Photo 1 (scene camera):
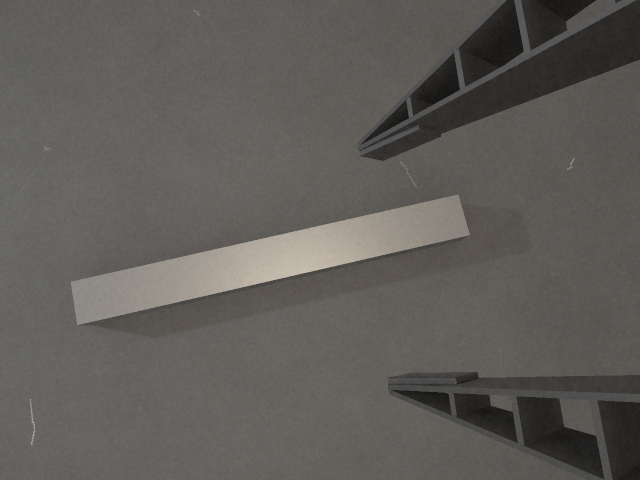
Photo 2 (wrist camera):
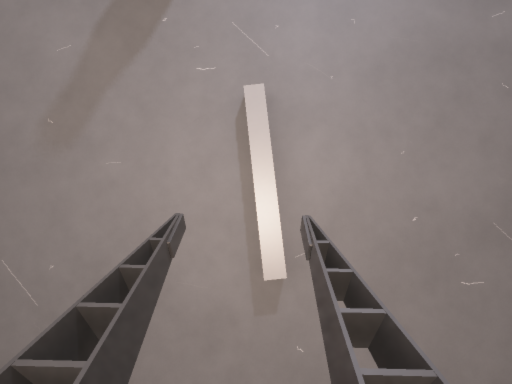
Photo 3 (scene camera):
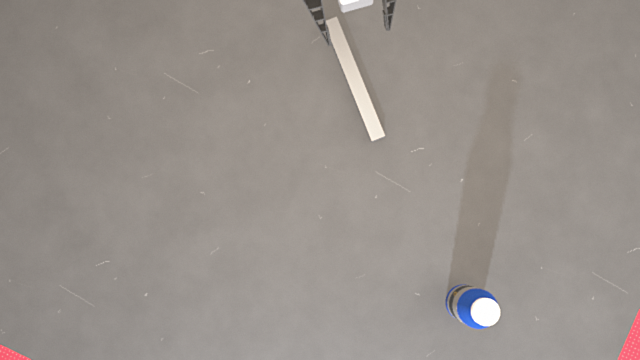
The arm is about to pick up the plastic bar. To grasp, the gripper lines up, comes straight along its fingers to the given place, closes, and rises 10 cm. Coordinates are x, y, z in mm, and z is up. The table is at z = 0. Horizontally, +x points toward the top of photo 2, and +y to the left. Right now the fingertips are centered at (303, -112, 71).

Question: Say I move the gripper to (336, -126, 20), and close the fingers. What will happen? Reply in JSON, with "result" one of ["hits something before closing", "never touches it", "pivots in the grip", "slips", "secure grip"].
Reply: {"result": "never touches it"}

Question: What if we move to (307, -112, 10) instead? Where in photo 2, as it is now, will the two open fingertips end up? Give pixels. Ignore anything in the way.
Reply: (207, 217) and (288, 218)

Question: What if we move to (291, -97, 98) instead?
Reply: (136, 244) and (280, 247)

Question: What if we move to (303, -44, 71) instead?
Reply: (75, 220) and (189, 222)

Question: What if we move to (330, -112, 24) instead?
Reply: (204, 189) and (290, 190)

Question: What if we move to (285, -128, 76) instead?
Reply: (208, 251) and (331, 254)

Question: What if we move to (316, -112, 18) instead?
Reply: (205, 205) and (289, 207)

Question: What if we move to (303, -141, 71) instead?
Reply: (233, 220) and (349, 222)

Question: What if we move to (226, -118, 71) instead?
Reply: (190, 357) and (315, 360)
